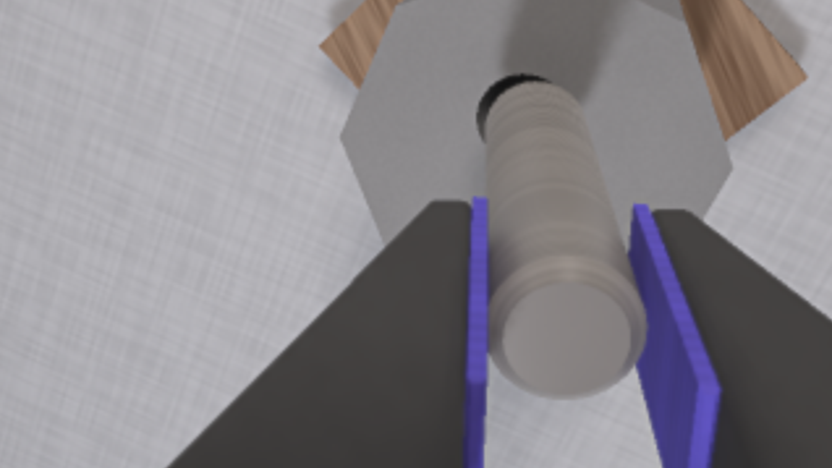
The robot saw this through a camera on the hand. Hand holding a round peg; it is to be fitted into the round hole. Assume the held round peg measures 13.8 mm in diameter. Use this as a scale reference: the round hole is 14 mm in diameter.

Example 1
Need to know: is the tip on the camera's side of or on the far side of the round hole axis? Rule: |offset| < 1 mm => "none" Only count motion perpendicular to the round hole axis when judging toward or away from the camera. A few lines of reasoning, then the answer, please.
Tip at (535, 126), round hole at (523, 120)
Gap along the axis ≈ 7.9 mm
Pushed straight in, it lands at (539, 110)
Its miss has a component of 13.8 px towards the camera
Scale that way ≈ 6.56 px/mm
Offset = 13.8 / 6.56 = 2.1 mm
Answer: Camera's side
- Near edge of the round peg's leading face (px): (545, 90)
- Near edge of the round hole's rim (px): (536, 75)
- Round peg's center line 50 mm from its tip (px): (561, 304)
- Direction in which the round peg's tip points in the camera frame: [0.04, -0.30, 0.95]
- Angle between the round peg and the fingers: 0°
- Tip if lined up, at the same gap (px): (518, 137)
